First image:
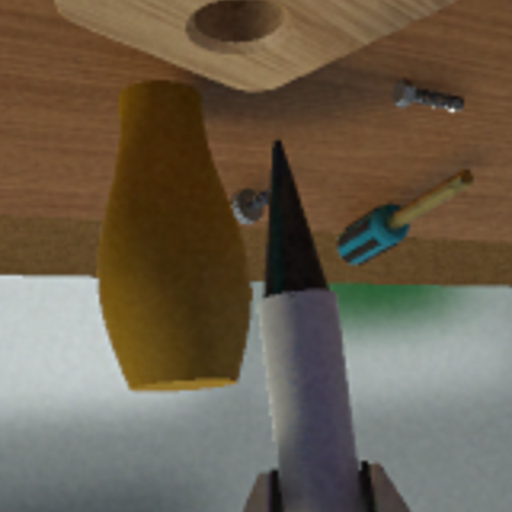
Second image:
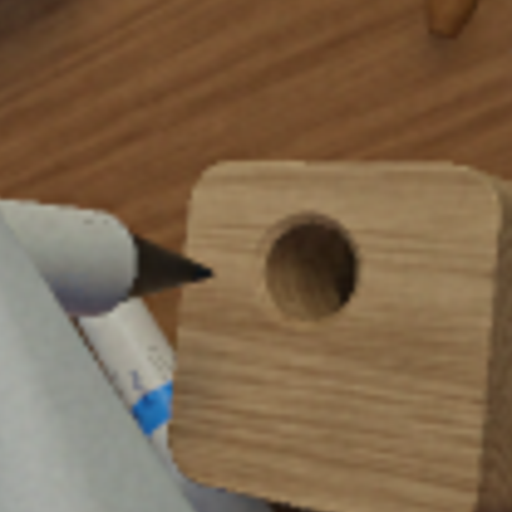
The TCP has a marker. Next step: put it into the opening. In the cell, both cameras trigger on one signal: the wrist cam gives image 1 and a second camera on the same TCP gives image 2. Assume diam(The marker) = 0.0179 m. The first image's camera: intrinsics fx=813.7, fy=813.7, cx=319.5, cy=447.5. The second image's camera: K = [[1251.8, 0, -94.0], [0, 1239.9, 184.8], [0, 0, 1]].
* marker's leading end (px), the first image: (277, 141)
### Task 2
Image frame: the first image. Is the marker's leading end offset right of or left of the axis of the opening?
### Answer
right
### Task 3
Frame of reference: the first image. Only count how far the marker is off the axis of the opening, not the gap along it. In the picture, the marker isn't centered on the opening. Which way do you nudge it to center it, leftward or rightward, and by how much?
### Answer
Leftward, 6.1 mm
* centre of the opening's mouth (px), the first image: (239, 28)
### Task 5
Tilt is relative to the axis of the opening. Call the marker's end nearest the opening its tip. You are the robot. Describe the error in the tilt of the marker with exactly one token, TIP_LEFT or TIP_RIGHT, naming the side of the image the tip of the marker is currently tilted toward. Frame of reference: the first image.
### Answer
TIP_LEFT
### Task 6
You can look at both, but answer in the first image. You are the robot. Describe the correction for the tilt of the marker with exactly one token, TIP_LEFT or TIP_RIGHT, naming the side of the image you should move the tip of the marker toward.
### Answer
TIP_RIGHT
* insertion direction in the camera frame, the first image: [-0.08, -1.00, 0.01]
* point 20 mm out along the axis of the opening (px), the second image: (252, 263)
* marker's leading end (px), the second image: (210, 273)
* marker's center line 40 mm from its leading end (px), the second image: (74, 262)
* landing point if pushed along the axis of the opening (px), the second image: (275, 282)
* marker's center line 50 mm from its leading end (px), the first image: (305, 364)
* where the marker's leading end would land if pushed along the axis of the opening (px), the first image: (268, 33)
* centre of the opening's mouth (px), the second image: (304, 271)
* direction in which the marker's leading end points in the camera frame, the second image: [0.72, 0.09, 0.68]
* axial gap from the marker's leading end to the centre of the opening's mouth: 24.2 mm
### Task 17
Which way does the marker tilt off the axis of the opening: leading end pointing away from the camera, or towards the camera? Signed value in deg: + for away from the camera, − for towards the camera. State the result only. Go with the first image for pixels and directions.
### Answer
0.2
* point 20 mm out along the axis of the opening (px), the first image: (247, 119)
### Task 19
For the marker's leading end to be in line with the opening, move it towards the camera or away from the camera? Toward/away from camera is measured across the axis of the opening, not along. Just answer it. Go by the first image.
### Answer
towards
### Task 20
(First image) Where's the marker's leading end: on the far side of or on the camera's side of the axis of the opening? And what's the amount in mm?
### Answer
far side, 2.8 mm
